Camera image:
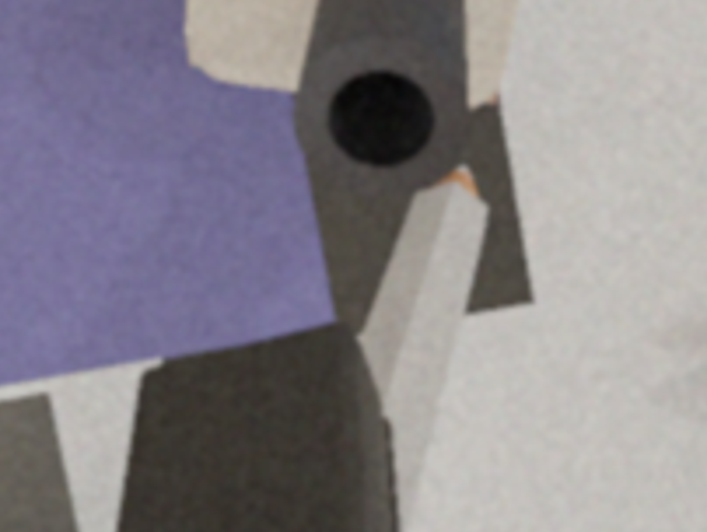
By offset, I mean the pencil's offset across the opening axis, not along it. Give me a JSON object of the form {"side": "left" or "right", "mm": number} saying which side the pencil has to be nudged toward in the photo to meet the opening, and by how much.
{"side": "left", "mm": 10.8}
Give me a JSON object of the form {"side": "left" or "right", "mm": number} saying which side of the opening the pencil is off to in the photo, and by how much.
{"side": "right", "mm": 10.8}
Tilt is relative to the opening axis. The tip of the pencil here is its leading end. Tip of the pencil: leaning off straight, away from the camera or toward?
Away
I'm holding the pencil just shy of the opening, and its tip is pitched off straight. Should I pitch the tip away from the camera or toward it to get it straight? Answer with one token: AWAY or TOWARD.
TOWARD
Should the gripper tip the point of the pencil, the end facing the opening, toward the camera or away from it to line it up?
Toward the camera
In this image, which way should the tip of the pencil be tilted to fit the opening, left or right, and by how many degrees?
Left, 7.4 degrees
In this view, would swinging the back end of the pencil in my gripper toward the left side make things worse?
Yes
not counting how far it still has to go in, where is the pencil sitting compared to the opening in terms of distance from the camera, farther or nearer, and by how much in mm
farther, 6.8 mm
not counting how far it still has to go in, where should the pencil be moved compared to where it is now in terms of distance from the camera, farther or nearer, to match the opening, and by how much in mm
nearer, 6.8 mm
